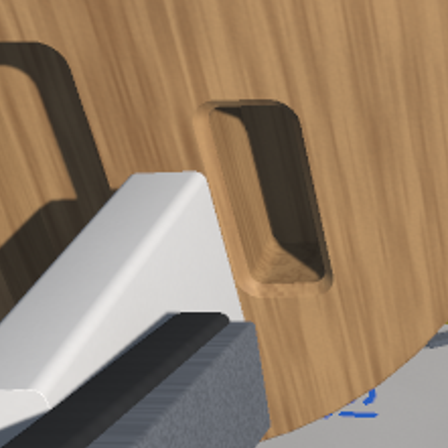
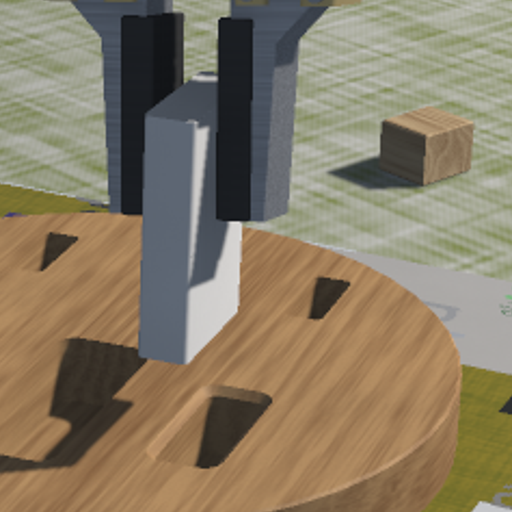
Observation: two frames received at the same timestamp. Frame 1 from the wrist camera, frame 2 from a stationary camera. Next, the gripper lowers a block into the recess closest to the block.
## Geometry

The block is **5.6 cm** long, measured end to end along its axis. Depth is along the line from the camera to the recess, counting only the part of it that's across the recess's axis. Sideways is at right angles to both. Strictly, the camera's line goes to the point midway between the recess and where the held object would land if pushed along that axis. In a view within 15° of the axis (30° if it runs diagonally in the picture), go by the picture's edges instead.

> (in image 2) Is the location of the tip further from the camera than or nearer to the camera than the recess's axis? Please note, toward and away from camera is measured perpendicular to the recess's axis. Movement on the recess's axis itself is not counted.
further
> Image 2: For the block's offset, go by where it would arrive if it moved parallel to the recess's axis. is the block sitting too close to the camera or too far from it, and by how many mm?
too far from the camera, 2.4 mm
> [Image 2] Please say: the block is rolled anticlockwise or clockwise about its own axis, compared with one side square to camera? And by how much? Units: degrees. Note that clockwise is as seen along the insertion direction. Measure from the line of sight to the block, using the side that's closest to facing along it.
20° clockwise
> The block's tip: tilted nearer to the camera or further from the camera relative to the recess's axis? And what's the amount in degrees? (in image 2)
1° nearer
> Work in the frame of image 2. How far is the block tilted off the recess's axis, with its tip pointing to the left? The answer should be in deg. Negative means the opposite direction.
1
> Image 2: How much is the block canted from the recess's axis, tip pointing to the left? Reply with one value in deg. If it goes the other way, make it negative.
1
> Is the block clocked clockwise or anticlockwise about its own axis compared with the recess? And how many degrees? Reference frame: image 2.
0°
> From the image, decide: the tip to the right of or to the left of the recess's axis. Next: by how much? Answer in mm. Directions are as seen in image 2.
5.4 mm left
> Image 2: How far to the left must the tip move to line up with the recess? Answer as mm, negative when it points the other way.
-5.4
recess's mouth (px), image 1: (266,204)
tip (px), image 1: (192,268)
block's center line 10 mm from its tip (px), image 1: (171,301)
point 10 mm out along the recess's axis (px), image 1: (251,232)
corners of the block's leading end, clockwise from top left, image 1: (125,173), (204,170), (253,353), (182,356)
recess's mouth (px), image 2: (210,425)
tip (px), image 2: (189,332)
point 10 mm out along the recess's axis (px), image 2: (211,385)
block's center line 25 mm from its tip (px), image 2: (193,228)
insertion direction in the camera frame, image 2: [0.00, 0.89, 0.46]
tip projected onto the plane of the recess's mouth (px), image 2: (187,419)
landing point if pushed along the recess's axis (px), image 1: (233,203)
